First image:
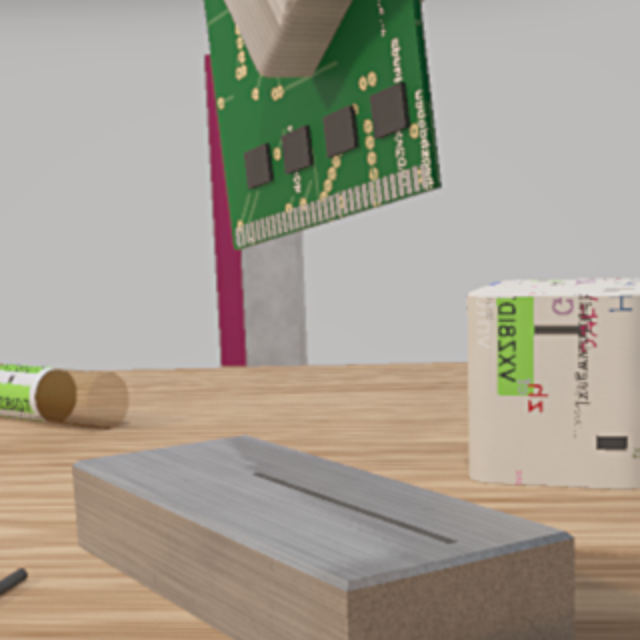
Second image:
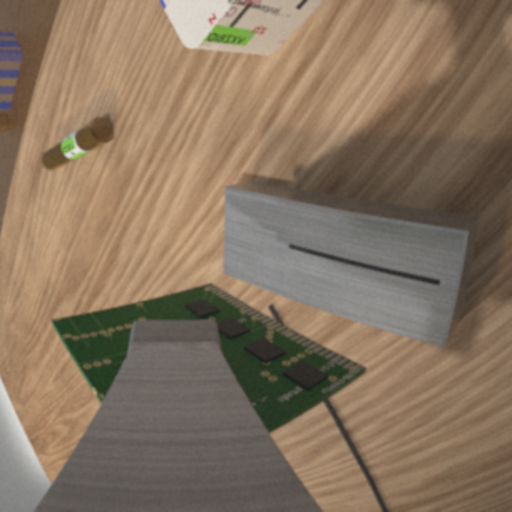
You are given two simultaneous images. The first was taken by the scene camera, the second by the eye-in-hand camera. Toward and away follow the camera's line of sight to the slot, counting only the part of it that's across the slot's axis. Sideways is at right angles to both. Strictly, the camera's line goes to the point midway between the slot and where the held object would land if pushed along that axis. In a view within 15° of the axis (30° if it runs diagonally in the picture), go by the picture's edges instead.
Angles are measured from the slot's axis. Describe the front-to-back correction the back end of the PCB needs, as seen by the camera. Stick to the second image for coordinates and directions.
Leaning toward the camera
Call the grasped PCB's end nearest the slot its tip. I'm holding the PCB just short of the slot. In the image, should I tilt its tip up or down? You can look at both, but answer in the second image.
Up
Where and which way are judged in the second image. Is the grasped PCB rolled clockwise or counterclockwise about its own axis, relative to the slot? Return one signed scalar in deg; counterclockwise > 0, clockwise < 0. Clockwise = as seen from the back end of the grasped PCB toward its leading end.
0
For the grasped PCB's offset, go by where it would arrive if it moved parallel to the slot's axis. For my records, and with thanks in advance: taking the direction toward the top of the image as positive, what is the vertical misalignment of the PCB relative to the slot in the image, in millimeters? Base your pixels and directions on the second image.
-1.3 mm
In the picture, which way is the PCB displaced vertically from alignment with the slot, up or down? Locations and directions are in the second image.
Down
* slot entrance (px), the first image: (342, 503)
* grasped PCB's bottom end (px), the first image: (324, 223)
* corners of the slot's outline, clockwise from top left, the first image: (252, 474), (261, 473), (456, 540), (446, 543)
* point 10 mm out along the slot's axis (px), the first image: (340, 449)
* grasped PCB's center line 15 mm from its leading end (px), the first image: (314, 135)
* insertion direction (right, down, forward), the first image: [0.04, 0.98, 0.21]
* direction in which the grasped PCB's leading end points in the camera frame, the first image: [0.12, 0.99, 0.07]
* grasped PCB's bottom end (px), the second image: (276, 322)
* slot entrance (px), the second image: (358, 264)
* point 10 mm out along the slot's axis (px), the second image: (345, 273)
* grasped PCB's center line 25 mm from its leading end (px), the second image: (203, 351)
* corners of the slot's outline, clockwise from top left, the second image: (290, 243), (438, 279), (437, 285), (289, 248)
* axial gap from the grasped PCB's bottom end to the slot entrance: 50.1 mm
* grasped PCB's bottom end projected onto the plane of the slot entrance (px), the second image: (358, 268)
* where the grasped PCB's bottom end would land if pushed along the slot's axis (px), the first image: (334, 505)
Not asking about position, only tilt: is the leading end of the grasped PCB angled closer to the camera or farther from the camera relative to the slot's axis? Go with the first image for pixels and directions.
closer
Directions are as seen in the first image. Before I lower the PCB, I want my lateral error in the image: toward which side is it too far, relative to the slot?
The left.
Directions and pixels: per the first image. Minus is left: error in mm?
-1.3 mm
